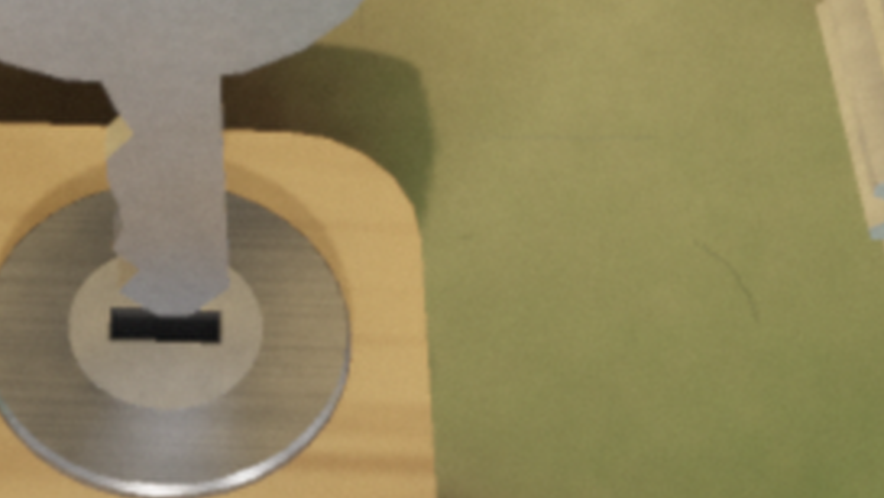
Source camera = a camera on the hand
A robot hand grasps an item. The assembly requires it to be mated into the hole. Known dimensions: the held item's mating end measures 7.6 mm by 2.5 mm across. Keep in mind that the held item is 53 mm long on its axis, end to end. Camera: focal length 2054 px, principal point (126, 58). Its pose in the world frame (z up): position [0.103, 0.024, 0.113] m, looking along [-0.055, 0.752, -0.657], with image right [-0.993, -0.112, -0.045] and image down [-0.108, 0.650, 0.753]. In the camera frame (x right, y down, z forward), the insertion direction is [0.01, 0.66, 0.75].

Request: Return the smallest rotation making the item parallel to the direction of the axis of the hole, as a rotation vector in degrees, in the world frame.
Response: [0, 0, -3]

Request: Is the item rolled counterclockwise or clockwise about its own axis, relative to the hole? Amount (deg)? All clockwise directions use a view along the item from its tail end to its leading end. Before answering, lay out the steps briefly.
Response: Across its leading end, its midline runs from (158, 300) to (191, 299)
Matched to the hole, that would run from (158, 299) to (191, 299)
So it's rolled about 2° counterclockwise
Answer: Counterclockwise, 2 degrees

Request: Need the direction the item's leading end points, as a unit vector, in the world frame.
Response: [-0.18, 0.98, 0.00]

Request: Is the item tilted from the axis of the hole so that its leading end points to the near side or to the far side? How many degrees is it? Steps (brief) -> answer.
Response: Leading end at (174, 299)
20 mm back along its center line: (159, 113)
If it were straight, that would be at (178, 113)
The difference has a component of 0.1 px to the far side
At about 12.58 px/mm, that's 0.1 / 12.58 = 0.0 mm
Its tail end leans asin(0.0 / 20) = 0° that way
Answer: 0 degrees

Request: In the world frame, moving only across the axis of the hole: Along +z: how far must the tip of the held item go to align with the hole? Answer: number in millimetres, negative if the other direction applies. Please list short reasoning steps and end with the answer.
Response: Move right ≈ -0.6 mm, along [-0.99, -0.12, -0.02]
Move to the far side ≈ 0.4 mm, along [0.02, 0.00, -1.00]
z: -0.6 × -0.02 + 0.4 × -1.0 = -0.4 mm
Answer: -0.4

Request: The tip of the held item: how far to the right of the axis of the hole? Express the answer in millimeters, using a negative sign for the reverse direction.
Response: 0.6

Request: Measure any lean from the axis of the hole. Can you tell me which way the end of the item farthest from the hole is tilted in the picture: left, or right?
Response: Left

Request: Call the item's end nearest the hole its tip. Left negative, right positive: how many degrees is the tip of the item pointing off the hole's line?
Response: 3°
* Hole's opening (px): (165, 325)
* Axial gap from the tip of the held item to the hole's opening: 3.8 mm
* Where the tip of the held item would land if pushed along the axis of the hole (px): (174, 330)
